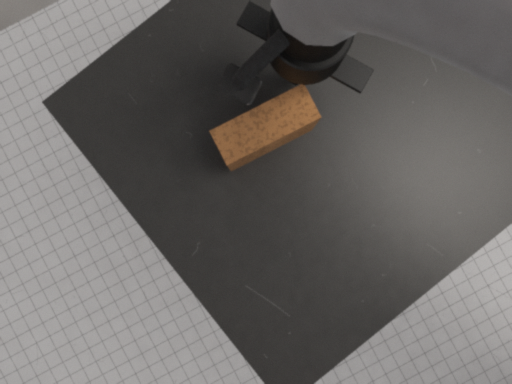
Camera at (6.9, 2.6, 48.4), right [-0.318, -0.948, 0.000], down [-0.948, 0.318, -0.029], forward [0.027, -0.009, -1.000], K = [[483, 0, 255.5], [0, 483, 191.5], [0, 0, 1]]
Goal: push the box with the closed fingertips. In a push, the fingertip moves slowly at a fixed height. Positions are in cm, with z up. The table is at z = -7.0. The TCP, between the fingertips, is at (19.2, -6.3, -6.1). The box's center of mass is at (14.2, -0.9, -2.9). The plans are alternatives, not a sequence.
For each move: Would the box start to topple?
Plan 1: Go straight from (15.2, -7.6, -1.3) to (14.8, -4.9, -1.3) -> No
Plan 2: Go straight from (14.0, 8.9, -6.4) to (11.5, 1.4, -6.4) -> No
